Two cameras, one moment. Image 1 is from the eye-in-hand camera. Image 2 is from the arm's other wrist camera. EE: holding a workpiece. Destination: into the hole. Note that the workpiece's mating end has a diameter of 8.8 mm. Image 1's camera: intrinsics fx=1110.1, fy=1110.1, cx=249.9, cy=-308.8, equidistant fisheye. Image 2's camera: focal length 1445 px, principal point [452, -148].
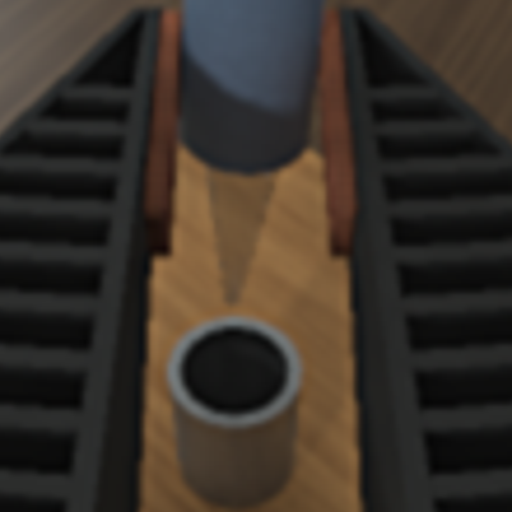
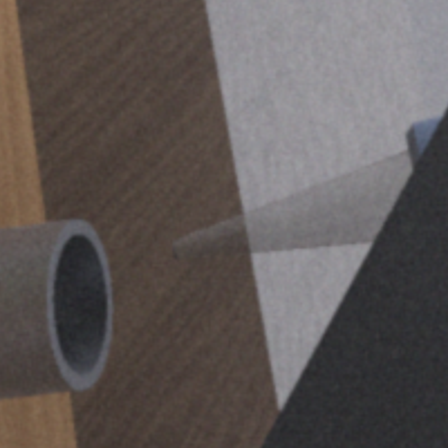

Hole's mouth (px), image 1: [234, 370]
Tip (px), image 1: [231, 301]
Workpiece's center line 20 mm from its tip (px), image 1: [241, 174]
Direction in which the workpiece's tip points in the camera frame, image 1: [-0.06, 0.97, 0.25]
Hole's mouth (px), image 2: [81, 303]
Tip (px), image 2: [174, 250]
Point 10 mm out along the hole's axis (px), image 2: [180, 291]
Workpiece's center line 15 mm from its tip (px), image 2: [323, 215]
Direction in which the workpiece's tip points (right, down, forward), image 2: [-0.97, 0.21, -0.07]
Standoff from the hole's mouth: 8.7 mm
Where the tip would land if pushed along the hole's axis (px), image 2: [89, 260]
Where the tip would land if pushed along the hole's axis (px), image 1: [232, 338]
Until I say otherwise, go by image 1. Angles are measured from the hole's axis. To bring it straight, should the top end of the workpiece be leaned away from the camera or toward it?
Lean it 11 degrees toward the camera.
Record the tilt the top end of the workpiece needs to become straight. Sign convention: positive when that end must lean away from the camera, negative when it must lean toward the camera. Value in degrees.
-11°
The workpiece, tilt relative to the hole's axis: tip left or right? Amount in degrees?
4° left
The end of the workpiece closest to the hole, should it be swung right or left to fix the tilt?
It should be swung right.
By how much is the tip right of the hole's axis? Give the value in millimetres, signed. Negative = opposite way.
-0.2
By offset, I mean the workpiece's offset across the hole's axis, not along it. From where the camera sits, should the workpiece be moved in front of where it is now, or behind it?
in front
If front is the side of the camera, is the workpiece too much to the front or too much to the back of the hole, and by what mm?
Too much to the back, 4.7 mm.
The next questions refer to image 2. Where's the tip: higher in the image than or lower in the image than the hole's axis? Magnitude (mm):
3.9 mm higher
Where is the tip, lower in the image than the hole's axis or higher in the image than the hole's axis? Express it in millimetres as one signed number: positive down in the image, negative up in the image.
-3.9
